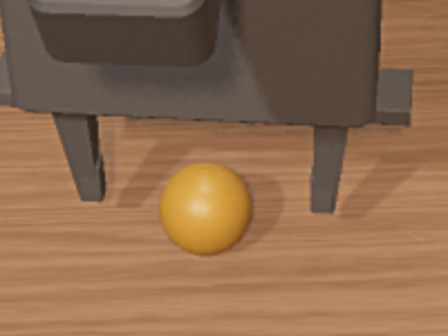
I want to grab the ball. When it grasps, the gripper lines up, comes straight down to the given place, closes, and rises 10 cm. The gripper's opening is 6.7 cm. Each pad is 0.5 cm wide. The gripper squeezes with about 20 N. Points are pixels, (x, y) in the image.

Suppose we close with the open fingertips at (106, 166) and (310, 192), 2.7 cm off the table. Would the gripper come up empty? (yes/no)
yes
